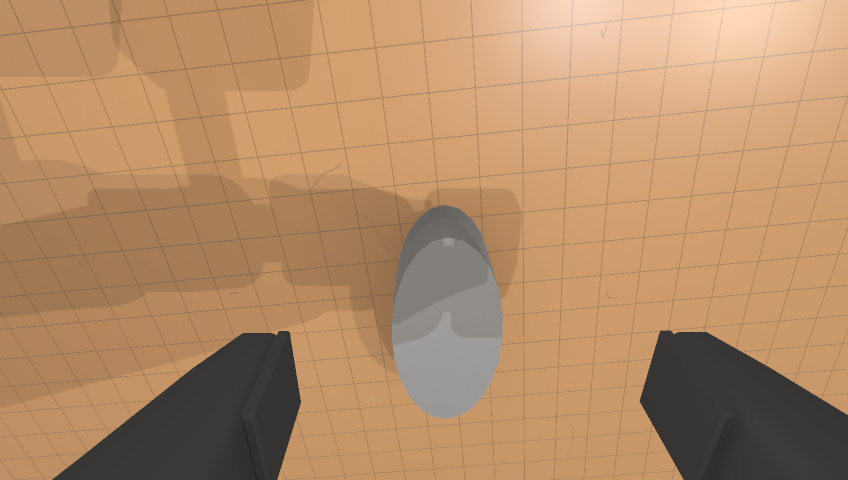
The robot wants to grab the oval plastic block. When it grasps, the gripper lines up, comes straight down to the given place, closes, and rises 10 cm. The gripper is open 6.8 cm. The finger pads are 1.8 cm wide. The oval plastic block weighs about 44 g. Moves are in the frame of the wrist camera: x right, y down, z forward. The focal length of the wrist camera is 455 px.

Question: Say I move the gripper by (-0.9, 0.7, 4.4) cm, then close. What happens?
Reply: The fingers miss it, and close on air.
